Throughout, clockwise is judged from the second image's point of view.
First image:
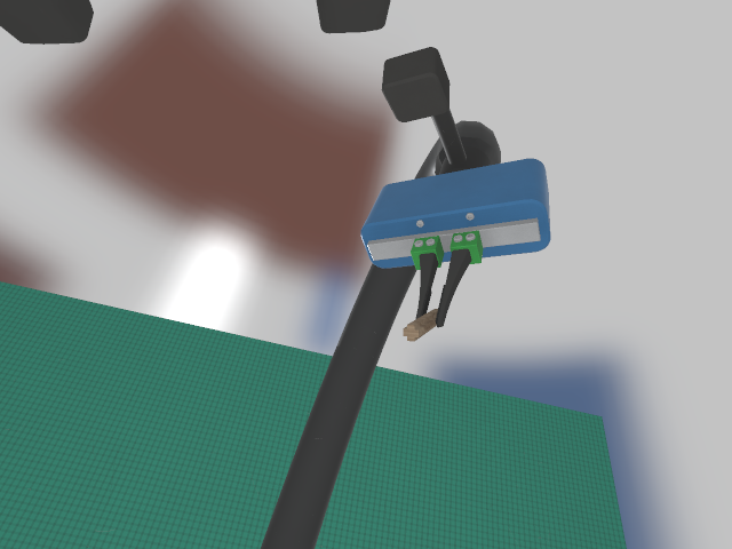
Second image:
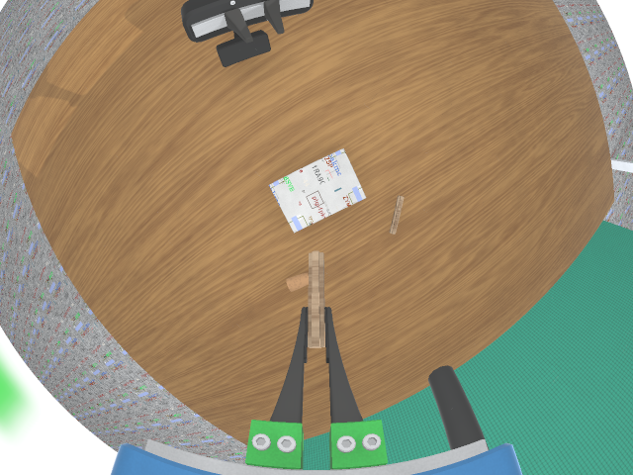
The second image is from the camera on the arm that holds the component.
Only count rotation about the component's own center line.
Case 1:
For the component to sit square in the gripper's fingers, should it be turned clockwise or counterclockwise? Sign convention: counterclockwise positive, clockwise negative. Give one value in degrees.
-8
